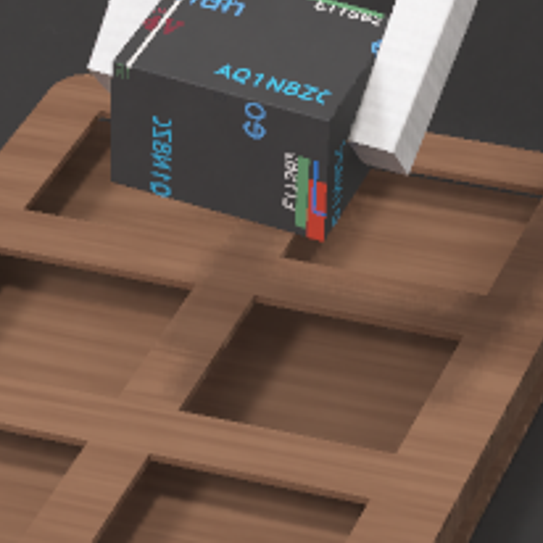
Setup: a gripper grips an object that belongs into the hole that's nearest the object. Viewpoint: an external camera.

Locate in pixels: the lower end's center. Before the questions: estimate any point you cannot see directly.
(253, 159)

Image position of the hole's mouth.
(322, 372)

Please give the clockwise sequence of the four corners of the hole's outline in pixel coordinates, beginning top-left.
(254, 295), (464, 335), (395, 454), (178, 410)

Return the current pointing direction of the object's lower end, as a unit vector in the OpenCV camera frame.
[-0.10, 0.85, 0.52]

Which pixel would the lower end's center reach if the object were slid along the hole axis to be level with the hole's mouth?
(276, 400)

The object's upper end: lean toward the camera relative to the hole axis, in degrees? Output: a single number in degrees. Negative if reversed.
3

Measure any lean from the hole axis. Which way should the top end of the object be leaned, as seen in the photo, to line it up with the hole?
Left

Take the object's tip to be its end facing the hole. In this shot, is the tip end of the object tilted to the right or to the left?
It's tilted to the left.

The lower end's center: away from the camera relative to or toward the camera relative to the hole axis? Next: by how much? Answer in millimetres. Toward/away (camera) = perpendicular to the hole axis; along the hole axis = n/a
Toward, 6.0 mm

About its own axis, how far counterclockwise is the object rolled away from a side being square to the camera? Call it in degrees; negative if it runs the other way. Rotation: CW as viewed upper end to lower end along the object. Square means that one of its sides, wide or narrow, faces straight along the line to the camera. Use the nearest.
-22
